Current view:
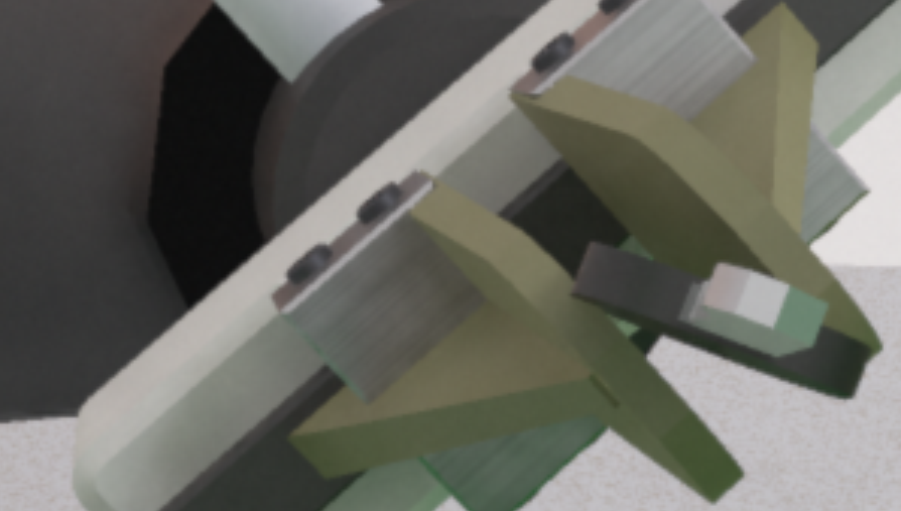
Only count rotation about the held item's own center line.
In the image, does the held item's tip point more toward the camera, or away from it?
Toward

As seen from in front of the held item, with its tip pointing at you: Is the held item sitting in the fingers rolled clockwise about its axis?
No
